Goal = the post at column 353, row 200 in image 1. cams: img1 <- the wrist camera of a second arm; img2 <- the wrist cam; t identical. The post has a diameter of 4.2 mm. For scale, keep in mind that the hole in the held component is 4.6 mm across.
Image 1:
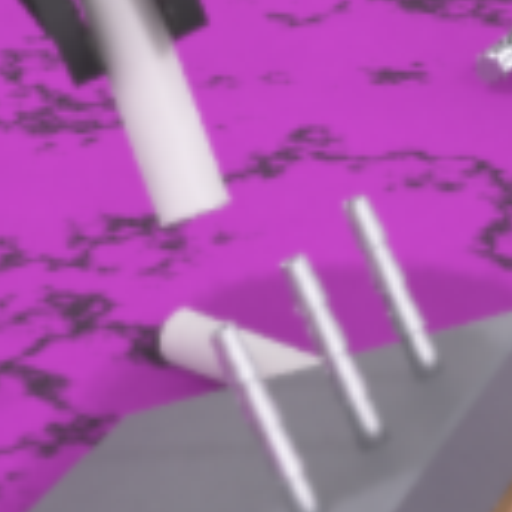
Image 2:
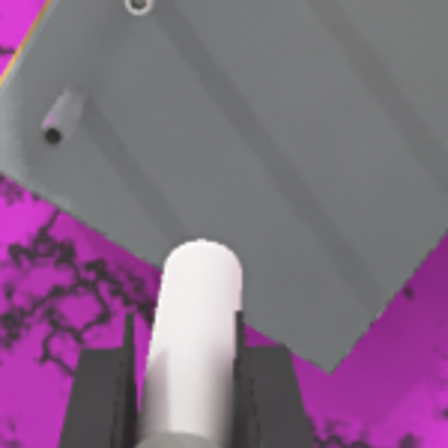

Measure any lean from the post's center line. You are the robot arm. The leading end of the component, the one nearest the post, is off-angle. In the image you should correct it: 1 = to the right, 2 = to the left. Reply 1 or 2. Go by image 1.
1
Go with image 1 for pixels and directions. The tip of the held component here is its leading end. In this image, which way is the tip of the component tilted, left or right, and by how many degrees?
Left, 5 degrees
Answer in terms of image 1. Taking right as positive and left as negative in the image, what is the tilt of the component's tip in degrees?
-5°
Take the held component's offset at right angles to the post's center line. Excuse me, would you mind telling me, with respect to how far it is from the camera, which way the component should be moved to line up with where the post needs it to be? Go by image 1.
Nearer the camera
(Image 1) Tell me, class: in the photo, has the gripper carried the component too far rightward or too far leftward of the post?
It has carried it too far leftward.
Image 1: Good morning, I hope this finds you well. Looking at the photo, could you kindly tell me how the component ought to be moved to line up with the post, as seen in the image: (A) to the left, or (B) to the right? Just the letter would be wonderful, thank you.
B
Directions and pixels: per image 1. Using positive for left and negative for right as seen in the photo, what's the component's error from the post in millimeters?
+20.0 mm
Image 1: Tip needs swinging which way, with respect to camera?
Away from the camera.
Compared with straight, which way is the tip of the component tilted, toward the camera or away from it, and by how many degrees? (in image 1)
Toward the camera, 11°
